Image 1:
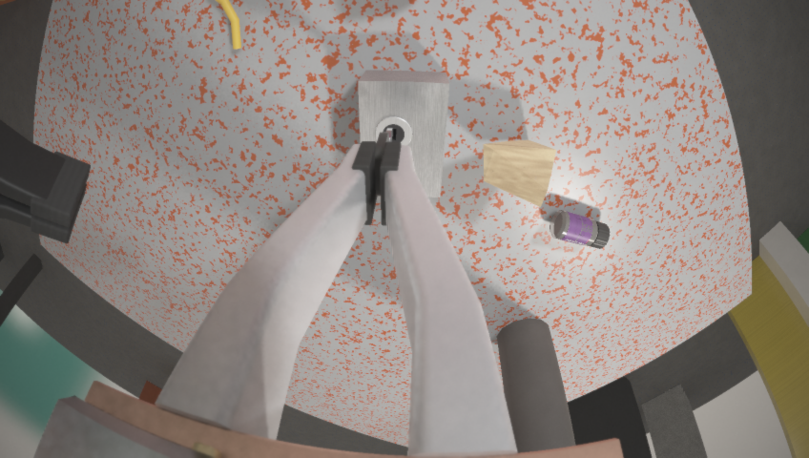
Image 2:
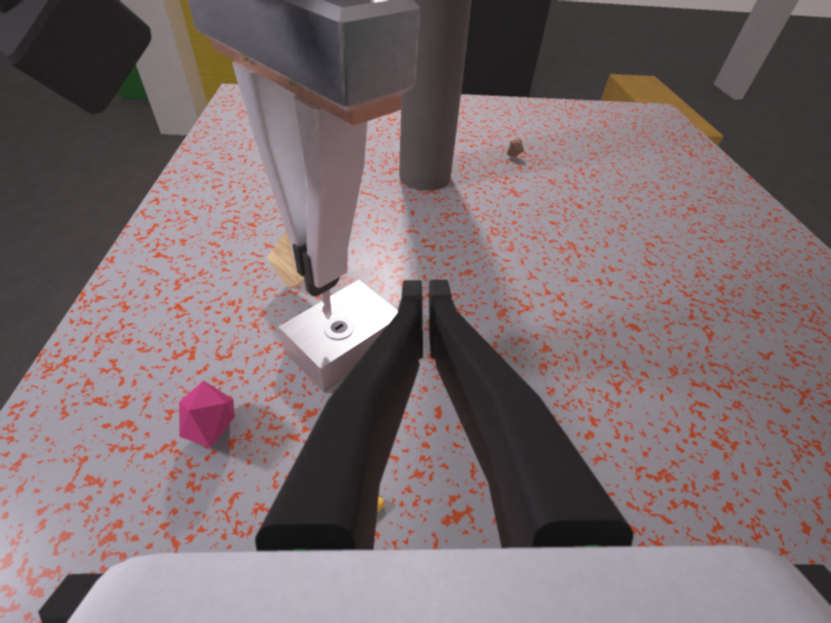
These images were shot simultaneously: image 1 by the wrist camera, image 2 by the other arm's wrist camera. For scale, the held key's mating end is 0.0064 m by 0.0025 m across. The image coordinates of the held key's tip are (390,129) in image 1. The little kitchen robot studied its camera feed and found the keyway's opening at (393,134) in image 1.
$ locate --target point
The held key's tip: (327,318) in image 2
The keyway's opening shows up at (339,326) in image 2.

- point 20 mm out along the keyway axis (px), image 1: (390,149)
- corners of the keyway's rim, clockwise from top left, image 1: (391,128), (396,128), (396,140), (391,139)
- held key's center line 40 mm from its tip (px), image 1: (382,166)
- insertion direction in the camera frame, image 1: [0.04, -0.61, 0.79]
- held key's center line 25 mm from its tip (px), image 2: (324,291)
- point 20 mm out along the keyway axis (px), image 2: (337,306)
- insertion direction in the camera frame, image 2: [-0.06, 0.69, 0.72]
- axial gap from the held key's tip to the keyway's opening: 15.4 mm
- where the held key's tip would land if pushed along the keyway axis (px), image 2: (329,333)
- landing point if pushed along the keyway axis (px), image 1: (392,119)

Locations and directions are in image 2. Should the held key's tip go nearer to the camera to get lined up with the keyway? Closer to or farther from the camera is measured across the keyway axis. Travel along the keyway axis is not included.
no

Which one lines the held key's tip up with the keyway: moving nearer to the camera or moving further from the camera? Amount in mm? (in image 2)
further, 5.3 mm
